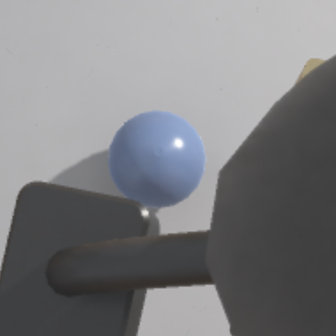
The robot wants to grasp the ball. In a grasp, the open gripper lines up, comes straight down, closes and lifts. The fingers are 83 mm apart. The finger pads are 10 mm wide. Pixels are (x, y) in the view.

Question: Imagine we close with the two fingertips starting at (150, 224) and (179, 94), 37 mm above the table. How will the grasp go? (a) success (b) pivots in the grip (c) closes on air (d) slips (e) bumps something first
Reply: a
